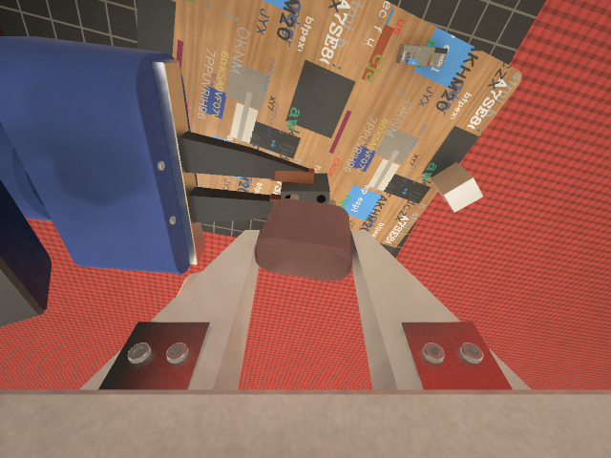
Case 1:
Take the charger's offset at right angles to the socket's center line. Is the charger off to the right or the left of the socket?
It's off to the right.
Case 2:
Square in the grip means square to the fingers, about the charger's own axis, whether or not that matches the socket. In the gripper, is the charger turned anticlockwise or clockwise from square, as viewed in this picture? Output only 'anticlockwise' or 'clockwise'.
clockwise
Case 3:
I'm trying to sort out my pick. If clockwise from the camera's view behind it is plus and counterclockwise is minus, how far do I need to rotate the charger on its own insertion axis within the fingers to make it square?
-6°
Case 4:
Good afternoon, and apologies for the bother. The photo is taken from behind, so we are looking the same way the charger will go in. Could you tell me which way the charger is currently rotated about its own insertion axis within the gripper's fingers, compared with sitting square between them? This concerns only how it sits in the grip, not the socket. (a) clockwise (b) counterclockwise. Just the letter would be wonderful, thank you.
a
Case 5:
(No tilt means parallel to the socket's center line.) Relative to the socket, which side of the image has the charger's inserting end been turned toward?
Right
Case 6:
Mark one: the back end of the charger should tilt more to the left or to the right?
right
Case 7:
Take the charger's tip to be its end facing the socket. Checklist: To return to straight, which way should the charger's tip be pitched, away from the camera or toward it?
The tip should be pitched 4° toward the camera.
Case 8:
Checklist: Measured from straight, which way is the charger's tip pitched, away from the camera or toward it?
The tip is pitched 4° away from the camera.
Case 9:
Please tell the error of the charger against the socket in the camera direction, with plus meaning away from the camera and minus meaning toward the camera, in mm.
-11.6 mm
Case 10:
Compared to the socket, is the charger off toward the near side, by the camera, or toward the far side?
Toward the near side, 11.6 mm.
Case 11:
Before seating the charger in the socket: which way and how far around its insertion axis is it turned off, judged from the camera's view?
clockwise 6°
